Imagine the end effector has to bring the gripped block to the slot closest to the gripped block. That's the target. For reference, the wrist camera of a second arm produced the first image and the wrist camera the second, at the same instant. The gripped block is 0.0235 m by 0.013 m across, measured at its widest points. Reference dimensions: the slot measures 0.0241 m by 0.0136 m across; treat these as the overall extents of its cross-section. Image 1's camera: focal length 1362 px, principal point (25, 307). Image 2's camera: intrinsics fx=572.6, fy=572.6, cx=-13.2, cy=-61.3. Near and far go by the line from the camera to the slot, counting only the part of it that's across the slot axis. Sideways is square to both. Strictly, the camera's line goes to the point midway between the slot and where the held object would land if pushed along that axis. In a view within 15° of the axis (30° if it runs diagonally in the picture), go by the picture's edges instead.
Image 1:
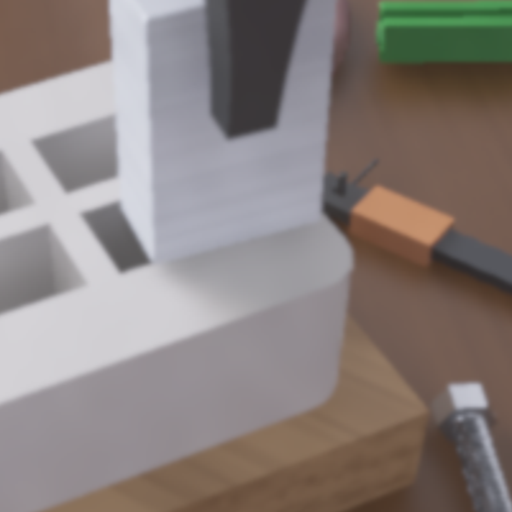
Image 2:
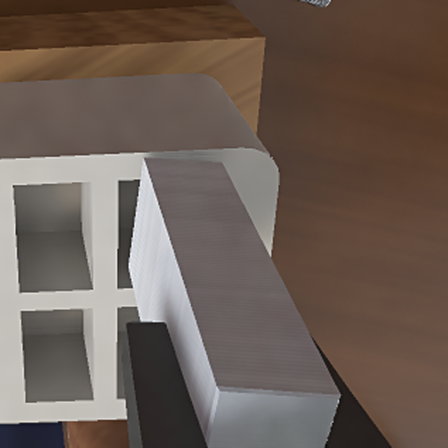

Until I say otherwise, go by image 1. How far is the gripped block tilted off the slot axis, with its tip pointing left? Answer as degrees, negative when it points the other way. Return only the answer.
-1
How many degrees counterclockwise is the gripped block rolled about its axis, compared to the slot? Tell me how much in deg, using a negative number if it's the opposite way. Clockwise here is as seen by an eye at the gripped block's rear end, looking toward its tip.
-5
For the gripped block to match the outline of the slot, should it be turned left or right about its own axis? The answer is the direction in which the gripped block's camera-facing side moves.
Right
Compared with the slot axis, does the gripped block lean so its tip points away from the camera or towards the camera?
Towards
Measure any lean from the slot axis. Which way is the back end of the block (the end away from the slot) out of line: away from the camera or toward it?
Away from the camera
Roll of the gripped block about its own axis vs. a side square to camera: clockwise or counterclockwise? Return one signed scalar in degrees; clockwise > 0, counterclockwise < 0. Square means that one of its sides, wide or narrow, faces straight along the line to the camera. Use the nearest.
-23
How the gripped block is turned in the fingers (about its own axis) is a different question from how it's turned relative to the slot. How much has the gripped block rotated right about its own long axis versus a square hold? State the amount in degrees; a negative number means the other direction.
0
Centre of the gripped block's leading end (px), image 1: (218, 215)
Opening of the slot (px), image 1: (179, 216)
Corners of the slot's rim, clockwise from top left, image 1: (78, 213), (234, 162), (282, 219), (119, 274)
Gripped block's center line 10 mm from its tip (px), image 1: (219, 156)
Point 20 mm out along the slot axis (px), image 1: (180, 97)
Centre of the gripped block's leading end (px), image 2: (173, 215)
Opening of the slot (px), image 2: (156, 234)
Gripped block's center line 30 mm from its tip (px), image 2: (236, 398)
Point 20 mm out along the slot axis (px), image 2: (194, 344)
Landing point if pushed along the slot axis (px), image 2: (172, 212)
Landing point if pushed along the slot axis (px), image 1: (218, 217)
